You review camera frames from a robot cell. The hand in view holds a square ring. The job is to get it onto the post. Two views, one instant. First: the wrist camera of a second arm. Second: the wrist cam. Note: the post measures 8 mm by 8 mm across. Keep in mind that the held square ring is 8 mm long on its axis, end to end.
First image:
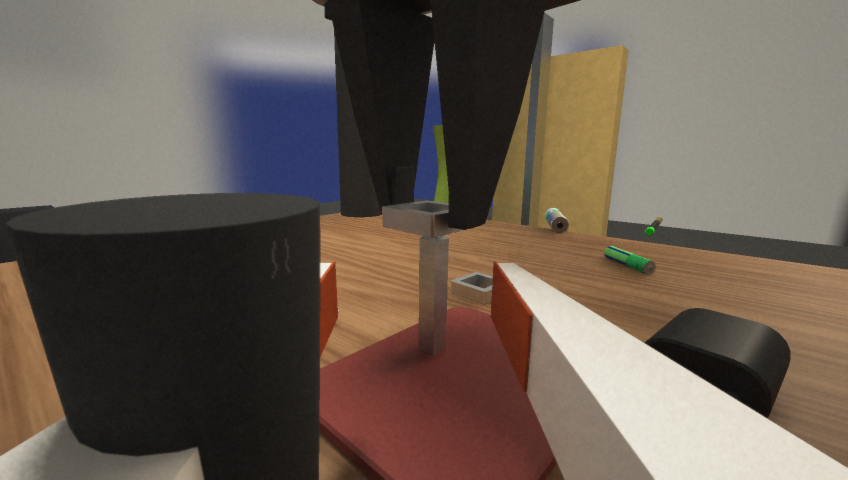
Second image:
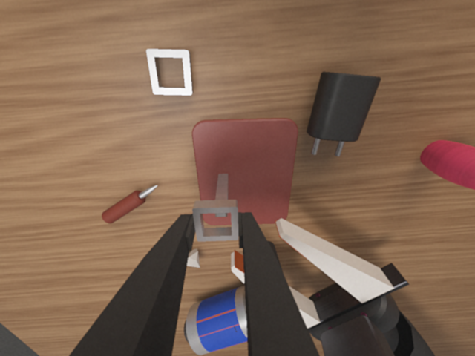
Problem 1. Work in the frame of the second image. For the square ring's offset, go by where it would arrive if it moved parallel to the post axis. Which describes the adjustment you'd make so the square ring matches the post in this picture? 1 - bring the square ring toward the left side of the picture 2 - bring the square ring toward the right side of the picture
2
